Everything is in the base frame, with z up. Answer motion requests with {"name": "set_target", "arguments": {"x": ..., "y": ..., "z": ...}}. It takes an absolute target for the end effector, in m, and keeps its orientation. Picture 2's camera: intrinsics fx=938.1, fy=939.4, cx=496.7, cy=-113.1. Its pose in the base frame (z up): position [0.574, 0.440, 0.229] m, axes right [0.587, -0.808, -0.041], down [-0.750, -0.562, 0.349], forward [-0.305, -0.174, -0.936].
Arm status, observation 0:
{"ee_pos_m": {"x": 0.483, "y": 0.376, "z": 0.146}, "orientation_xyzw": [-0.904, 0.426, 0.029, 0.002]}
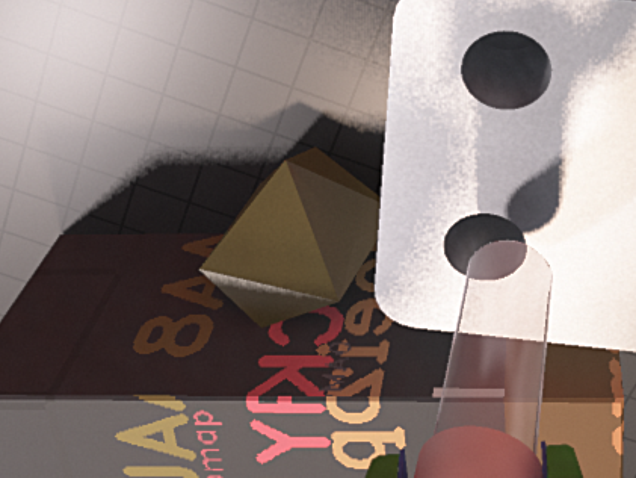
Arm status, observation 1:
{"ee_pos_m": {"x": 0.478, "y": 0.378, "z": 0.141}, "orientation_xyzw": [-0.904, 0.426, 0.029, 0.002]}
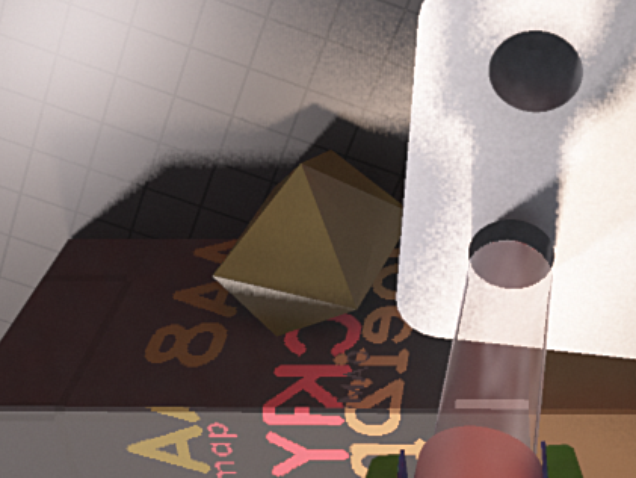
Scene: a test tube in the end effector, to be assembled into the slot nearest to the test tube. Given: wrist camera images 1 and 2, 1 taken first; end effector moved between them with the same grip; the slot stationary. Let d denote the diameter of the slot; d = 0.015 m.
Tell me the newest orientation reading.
[-0.904, 0.426, 0.029, 0.002]
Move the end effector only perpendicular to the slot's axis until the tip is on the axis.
{"name": "set_target", "arguments": {"x": 0.478, "y": 0.378, "z": 0.141}}
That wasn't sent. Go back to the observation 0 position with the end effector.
{"name": "set_target", "arguments": {"x": 0.483, "y": 0.376, "z": 0.146}}
